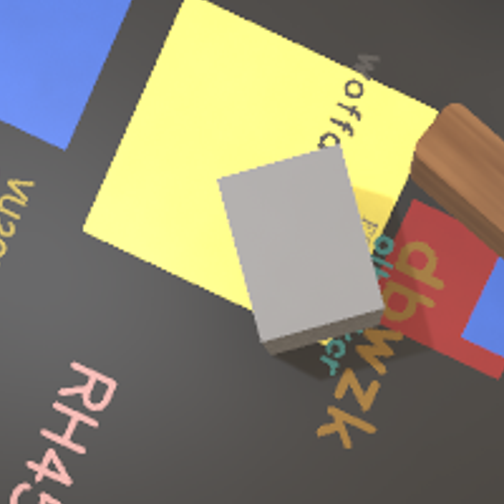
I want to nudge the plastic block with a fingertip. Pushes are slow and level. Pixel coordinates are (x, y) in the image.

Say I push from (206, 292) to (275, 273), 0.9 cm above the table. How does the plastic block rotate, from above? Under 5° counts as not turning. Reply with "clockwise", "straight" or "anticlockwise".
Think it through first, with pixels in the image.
In the image, it goes mostly right.
The center of mass is at (303, 256). Projected to the push's height, it's at (304, 263).
The push's line passes through the center of mass.
Pushing right, through the center of mass, slides it with almost no turn.
Answer: straight
